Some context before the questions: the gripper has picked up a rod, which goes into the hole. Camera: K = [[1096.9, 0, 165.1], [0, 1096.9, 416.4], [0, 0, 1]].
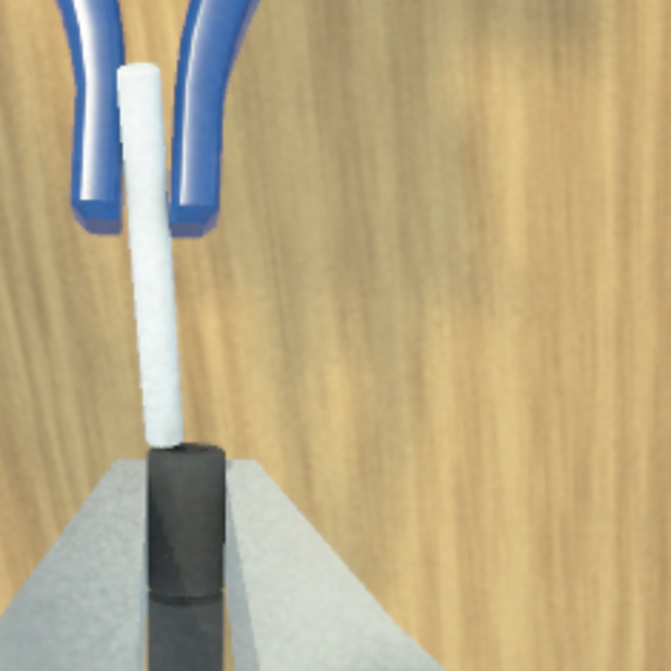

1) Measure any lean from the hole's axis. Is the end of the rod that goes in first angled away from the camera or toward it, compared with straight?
away
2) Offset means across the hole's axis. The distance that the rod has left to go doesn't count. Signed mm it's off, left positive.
3 mm
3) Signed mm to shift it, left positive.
-3 mm
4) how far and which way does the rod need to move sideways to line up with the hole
3 mm right
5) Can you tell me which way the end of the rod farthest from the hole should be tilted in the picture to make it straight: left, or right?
Right
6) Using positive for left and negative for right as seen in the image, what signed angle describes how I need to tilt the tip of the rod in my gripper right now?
3°
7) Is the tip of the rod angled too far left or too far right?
Too far right
